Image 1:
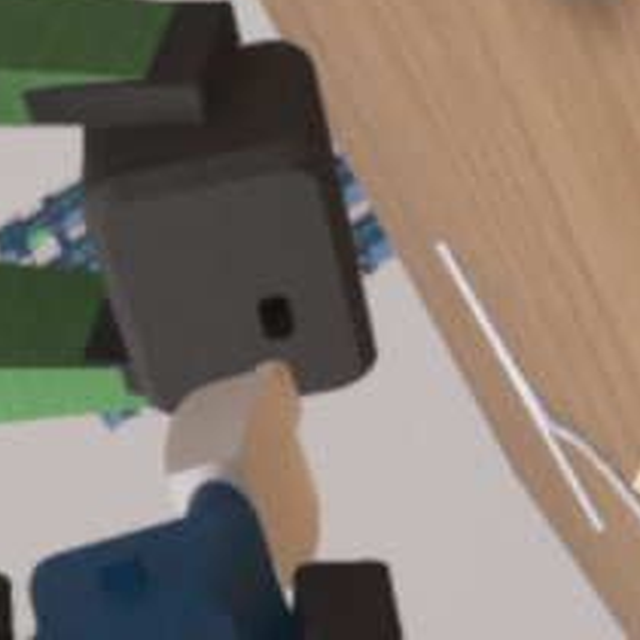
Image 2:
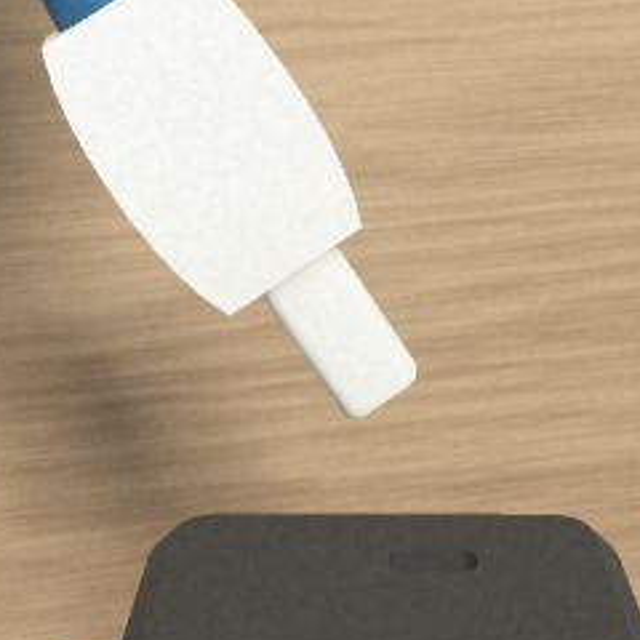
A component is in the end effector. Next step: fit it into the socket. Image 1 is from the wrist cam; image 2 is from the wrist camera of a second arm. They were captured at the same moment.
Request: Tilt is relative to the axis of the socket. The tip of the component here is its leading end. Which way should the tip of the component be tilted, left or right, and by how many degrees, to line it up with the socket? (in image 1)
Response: Left, 9 degrees
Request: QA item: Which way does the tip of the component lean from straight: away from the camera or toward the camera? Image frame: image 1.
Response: The tip leans 32° away from the camera.
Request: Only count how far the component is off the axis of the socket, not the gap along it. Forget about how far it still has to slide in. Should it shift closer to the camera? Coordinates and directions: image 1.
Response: No
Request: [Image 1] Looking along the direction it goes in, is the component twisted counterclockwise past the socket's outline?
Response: Yes.
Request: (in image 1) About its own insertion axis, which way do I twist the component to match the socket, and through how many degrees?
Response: Clockwise, through 9 degrees.
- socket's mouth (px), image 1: (276, 318)
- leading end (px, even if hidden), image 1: (280, 390)
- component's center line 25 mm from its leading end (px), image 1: (244, 482)
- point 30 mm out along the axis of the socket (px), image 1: (308, 554)
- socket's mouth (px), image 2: (432, 559)
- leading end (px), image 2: (382, 392)
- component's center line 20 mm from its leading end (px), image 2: (236, 179)
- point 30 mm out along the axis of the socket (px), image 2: (435, 176)
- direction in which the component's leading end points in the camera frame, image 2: [0.53, 0.82, 0.22]
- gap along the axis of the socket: 13.5 mm
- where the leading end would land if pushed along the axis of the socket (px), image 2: (382, 561)
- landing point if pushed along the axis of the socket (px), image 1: (267, 294)
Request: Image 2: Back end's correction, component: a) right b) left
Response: a
